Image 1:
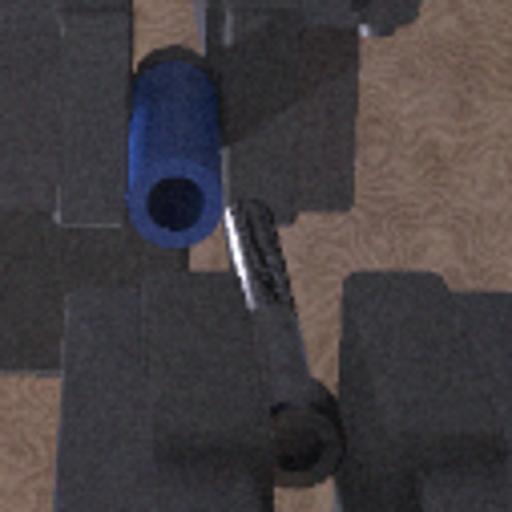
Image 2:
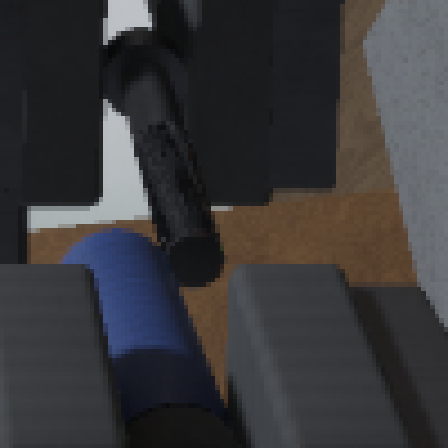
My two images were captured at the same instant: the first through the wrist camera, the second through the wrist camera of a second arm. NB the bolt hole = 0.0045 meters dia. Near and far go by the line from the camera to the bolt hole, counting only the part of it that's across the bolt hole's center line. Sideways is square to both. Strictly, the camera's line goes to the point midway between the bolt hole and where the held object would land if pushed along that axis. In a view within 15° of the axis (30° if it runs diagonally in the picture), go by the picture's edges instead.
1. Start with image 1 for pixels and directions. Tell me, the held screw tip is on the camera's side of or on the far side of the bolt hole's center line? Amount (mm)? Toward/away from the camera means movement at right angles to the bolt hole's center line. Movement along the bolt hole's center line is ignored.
Far side, 1 mm

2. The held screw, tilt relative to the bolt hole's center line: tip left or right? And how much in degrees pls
Left, 3.3°

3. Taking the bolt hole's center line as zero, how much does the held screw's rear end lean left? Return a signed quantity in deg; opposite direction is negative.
-3.3

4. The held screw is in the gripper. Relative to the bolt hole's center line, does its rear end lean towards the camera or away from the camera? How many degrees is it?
Away, 0.9°

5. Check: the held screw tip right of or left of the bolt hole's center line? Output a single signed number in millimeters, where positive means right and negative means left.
5

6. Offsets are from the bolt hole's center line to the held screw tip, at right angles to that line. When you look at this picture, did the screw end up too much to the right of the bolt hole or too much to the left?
right
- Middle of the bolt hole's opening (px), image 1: (175, 203)
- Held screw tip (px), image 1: (248, 221)
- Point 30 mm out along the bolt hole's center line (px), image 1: (179, 414)
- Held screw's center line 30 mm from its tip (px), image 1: (296, 444)
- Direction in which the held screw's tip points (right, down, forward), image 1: [-0.01, -0.25, 0.97]
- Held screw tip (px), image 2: (194, 261)
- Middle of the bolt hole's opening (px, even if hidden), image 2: (114, 283)
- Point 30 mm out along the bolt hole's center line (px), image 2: (48, 87)
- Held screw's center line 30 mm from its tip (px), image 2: (139, 66)
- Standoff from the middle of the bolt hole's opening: 2 mm
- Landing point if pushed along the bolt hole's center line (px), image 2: (201, 276)
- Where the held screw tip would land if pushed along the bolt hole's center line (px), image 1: (247, 209)

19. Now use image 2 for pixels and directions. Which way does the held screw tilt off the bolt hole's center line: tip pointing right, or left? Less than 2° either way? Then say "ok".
Left

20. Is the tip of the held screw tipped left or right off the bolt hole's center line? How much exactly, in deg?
Left, 3.4°

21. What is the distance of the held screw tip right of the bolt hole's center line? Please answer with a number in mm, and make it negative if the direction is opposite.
5
